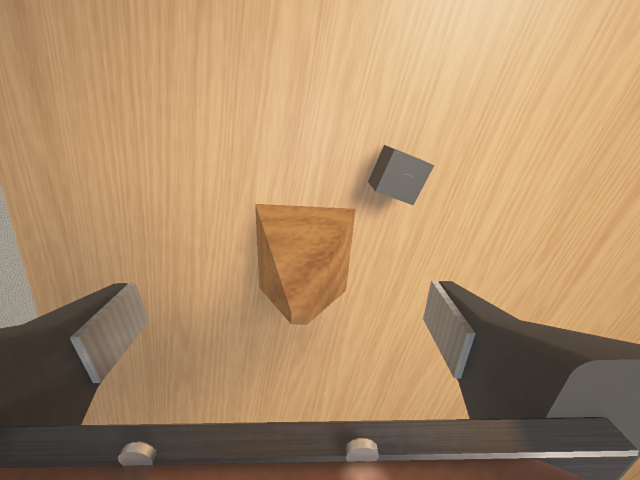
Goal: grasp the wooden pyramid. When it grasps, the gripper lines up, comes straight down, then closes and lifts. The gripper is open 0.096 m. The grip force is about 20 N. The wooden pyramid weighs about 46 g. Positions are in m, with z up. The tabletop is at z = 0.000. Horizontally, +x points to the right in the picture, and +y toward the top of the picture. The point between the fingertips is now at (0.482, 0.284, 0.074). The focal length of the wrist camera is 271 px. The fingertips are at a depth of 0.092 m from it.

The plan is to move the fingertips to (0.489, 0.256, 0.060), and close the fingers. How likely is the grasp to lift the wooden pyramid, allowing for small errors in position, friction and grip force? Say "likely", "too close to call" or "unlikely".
too close to call
